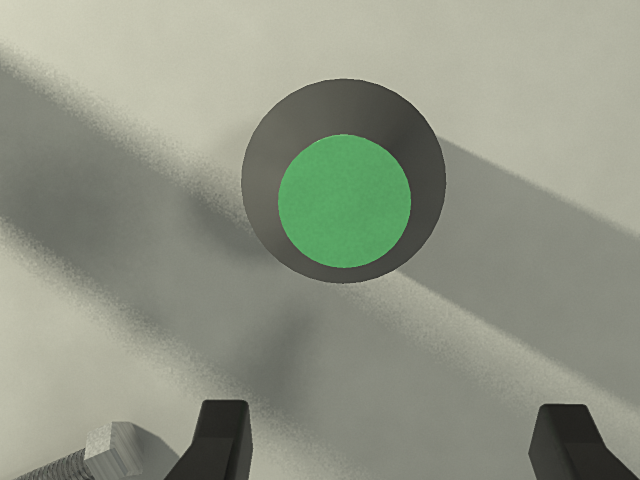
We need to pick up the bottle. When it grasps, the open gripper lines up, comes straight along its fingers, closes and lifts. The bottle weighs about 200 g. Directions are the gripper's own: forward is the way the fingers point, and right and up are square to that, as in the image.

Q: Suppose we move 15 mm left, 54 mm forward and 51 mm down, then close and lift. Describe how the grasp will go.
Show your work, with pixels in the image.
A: Open fingertips: [236, 403] and [406, 406]
Their height above the table: 89 mm
Way in: clear.
Between the pads: nothing. They close 48 mm to the side of it.
Answer: The fingers miss it, and close on air.

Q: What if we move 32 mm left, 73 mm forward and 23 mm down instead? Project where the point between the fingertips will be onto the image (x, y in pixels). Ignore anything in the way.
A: [268, 295]

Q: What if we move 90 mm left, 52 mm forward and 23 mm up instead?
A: [19, 194]

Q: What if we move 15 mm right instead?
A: [468, 428]
